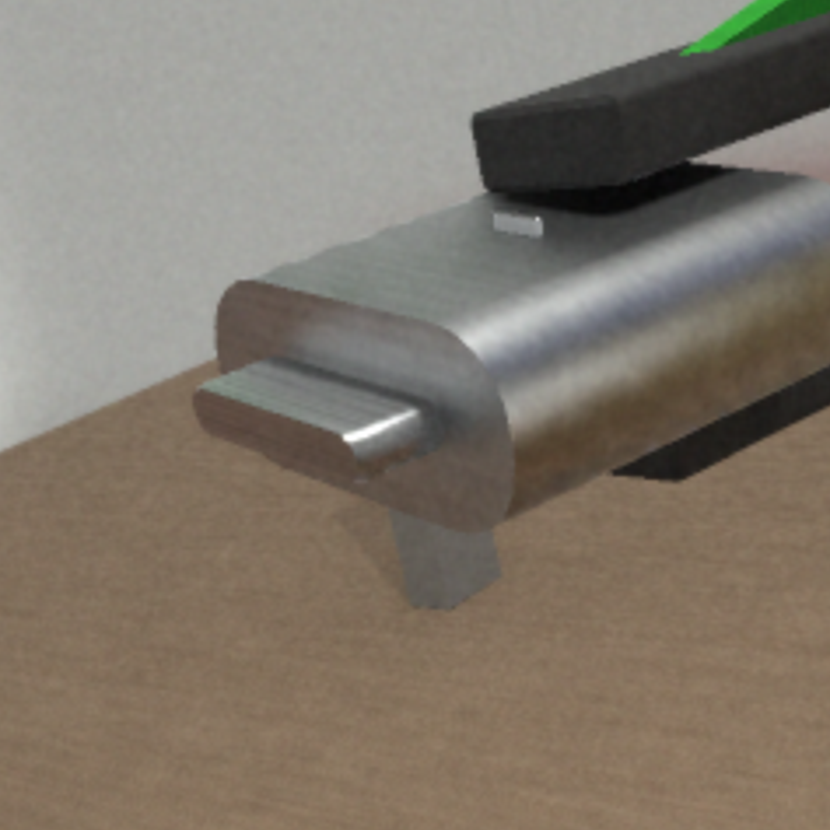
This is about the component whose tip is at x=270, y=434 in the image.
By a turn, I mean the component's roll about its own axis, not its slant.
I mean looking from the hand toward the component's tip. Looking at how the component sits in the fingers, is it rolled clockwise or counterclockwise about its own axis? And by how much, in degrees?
Counterclockwise, 8.8 degrees
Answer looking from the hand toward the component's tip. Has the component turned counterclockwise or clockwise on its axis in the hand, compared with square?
Counterclockwise
